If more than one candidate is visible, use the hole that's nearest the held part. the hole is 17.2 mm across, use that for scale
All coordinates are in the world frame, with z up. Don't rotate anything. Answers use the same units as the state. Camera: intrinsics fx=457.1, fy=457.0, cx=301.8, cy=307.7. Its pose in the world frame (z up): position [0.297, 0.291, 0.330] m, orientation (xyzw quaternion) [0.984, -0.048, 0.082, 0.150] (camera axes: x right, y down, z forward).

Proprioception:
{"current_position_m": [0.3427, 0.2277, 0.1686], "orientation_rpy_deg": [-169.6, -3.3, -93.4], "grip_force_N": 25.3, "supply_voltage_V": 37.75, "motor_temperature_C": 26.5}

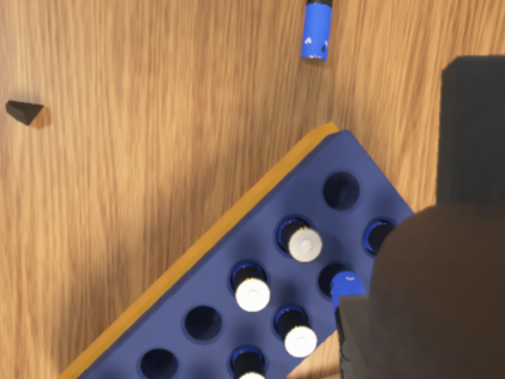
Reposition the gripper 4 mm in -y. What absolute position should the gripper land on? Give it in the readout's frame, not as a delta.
[0.3427, 0.2237, 0.1686]
